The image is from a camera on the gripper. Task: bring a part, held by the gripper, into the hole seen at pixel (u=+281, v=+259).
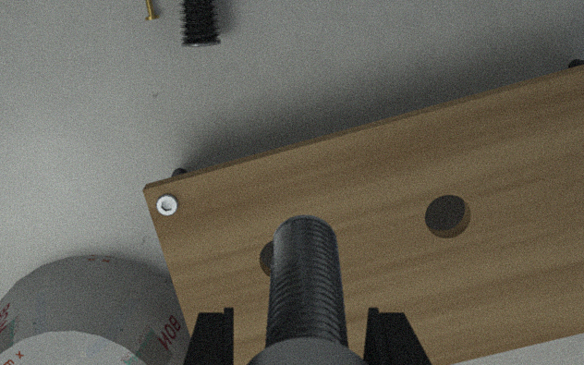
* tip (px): (305, 243)
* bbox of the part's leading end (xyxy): [273, 214, 336, 271]
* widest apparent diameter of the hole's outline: 45 px
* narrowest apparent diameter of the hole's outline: 42 px
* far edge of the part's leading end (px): (306, 271)
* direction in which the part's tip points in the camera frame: [0.07, -0.39, 0.92]
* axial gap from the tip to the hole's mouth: 72.6 mm
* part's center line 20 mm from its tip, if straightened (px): (310, 284)
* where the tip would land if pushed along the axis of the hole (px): (294, 154)
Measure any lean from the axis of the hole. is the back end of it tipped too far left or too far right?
left
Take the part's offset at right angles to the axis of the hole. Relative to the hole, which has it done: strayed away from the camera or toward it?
toward
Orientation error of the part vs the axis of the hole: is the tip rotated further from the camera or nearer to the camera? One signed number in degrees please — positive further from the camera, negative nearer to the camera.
-7
